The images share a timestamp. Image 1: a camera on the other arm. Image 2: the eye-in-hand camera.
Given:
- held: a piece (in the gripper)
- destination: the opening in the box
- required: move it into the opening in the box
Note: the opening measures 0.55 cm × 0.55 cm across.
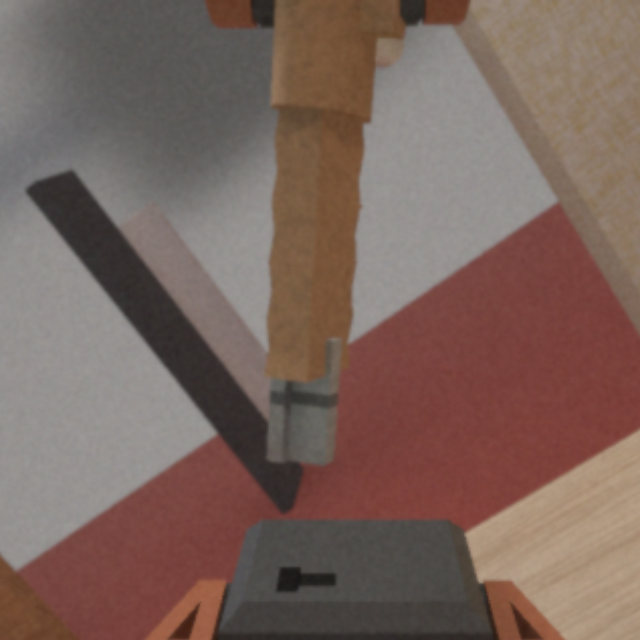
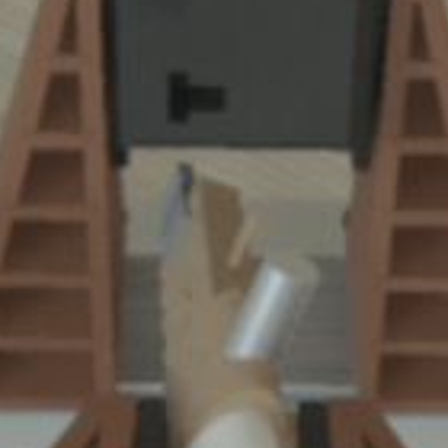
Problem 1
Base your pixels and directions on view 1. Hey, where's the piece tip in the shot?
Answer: (303, 459)
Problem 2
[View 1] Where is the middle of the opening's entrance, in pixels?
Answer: (307, 579)
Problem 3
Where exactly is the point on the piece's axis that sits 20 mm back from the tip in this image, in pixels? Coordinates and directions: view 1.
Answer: (317, 222)
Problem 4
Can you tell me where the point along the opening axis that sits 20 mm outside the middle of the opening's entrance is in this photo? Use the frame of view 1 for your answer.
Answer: (303, 370)
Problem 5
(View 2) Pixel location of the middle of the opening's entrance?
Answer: (196, 98)
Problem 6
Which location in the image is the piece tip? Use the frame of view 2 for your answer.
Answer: (194, 190)
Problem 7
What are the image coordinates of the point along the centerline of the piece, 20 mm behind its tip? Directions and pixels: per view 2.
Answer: (207, 307)
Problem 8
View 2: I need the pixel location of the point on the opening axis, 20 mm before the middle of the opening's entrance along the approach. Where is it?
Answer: (192, 209)
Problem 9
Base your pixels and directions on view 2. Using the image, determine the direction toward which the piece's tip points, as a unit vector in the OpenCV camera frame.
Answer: [-0.09, -0.51, 0.85]
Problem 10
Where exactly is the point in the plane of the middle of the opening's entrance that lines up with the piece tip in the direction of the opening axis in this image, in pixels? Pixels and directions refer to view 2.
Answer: (197, 121)
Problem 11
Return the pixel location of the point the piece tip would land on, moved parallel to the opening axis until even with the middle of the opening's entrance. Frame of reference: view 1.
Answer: (306, 591)
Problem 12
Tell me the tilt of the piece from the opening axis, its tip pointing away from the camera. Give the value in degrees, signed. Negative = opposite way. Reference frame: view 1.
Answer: -4
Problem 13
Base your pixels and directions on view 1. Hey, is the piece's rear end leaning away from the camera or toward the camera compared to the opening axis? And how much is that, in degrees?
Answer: 4° away
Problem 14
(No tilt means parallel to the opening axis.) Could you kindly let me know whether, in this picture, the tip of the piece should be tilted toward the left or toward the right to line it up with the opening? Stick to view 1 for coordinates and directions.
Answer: The tip should be tilted toward the right.
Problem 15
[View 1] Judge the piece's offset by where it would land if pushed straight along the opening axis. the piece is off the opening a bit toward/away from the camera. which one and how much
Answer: toward, 2.5 mm
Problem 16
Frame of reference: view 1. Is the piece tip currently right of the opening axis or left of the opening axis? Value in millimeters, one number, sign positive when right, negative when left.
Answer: -0.1
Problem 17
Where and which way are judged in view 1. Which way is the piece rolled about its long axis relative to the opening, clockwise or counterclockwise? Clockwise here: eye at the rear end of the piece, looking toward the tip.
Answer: Clockwise
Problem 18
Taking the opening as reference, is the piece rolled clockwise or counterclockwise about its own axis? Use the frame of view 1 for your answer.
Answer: Clockwise
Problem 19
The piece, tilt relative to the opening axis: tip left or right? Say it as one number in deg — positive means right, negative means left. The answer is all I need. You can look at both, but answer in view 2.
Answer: -4
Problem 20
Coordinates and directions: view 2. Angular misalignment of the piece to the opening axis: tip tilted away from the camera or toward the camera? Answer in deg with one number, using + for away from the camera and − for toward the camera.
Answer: 4
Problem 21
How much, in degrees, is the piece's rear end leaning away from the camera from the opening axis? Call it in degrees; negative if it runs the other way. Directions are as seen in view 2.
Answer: -4
